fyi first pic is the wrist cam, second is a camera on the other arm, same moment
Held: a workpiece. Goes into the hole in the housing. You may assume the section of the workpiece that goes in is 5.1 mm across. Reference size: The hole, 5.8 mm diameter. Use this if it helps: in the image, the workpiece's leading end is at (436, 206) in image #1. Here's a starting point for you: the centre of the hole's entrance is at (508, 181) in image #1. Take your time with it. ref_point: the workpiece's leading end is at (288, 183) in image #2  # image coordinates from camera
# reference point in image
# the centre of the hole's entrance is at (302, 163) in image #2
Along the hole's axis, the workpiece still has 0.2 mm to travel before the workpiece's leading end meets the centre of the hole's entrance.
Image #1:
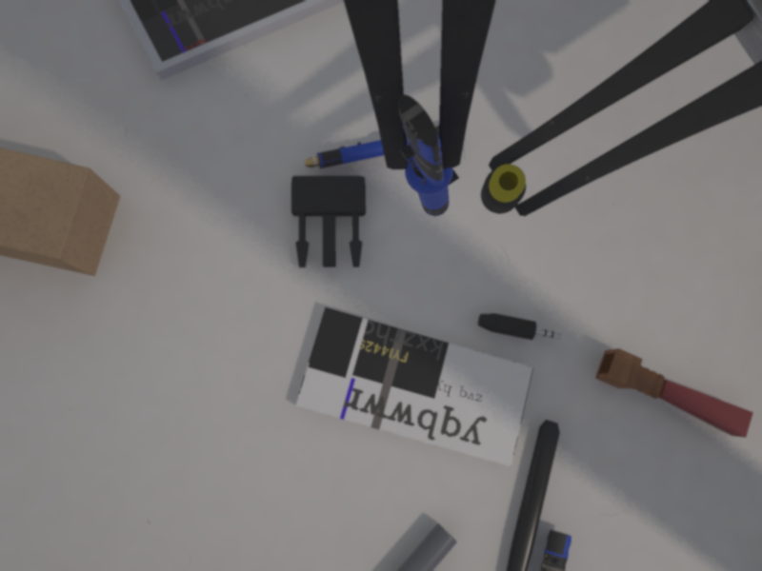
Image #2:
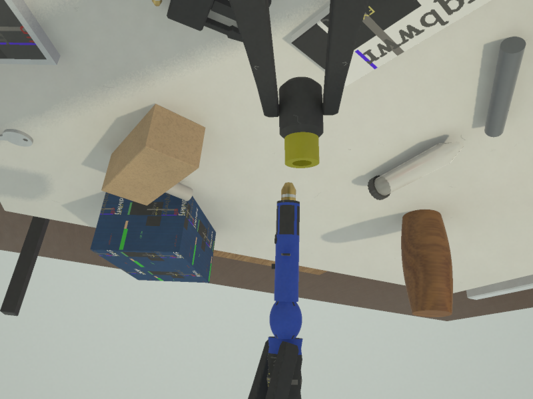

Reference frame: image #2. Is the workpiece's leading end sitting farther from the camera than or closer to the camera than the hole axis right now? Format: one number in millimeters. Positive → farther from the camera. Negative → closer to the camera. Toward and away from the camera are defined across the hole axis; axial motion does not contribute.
22

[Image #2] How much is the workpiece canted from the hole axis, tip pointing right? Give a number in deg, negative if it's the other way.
2

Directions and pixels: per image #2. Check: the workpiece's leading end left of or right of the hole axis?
left

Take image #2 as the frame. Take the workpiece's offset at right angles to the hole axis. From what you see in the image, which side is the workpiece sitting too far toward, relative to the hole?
The left
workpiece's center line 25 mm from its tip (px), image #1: (432, 189)
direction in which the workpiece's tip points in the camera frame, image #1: [0.13, 0.04, 0.99]
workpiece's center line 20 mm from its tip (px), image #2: (287, 240)
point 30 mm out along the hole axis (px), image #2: (304, 266)
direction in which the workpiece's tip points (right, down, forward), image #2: [0.03, -0.98, 0.19]
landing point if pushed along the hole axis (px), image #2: (288, 182)
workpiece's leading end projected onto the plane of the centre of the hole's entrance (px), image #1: (436, 206)
